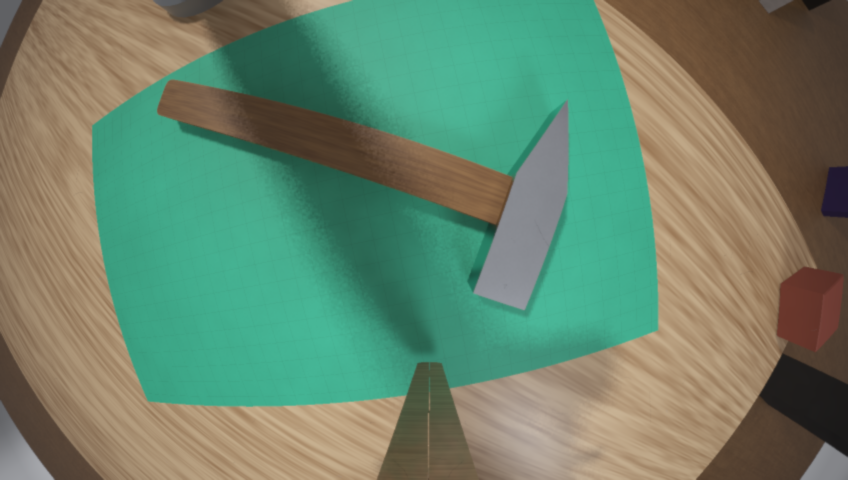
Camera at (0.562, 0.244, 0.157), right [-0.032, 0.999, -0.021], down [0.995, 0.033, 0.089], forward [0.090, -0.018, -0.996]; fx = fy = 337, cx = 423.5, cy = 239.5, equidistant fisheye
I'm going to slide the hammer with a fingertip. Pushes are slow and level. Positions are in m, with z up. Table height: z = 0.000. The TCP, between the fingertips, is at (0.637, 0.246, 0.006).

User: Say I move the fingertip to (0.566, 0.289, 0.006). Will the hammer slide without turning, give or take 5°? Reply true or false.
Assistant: false

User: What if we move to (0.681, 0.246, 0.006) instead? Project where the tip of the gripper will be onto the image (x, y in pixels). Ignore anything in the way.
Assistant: (426, 433)

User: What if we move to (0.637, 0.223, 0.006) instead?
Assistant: (382, 362)

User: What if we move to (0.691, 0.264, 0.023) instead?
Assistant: (460, 468)

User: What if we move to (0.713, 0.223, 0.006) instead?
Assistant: (384, 471)

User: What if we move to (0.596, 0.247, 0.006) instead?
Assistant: (435, 283)

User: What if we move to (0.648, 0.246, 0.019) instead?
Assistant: (428, 396)
